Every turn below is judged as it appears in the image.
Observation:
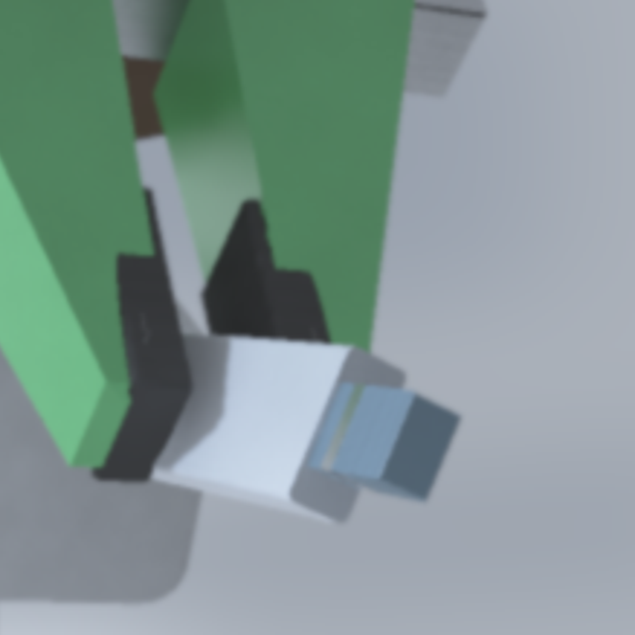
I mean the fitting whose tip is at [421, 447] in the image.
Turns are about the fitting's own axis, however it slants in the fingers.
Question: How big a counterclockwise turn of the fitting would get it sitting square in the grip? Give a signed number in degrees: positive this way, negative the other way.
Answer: 20
